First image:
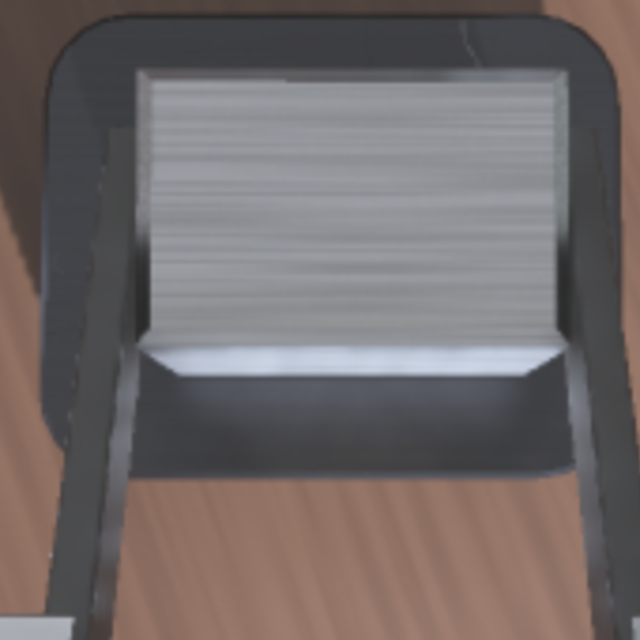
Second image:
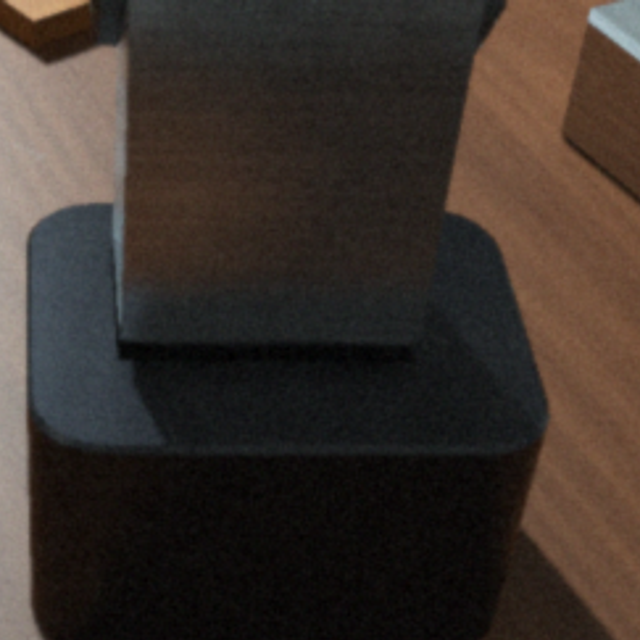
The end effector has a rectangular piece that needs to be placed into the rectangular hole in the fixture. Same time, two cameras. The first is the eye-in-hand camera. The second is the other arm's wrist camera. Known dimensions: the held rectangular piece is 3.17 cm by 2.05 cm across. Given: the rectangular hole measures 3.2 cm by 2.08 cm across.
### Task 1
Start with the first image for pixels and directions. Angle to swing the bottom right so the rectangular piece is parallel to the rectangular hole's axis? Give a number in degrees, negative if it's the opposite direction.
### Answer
0
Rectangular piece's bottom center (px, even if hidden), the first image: [351, 265]
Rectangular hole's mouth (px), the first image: [352, 267]
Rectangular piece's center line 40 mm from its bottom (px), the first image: [352, 211]
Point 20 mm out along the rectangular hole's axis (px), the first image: [352, 243]
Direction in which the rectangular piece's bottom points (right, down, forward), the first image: [0.00, 0.12, 0.99]
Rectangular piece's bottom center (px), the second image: [261, 292]
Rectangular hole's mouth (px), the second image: [259, 303]
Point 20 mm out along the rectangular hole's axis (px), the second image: [277, 135]
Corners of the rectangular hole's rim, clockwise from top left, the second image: [110, 246], [389, 250], [416, 363], [117, 360]
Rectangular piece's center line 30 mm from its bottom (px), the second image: [288, 26]
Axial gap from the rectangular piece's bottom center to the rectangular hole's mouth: 1.3 mm
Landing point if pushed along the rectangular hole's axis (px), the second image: [260, 303]
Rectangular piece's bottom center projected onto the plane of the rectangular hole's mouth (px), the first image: [351, 267]
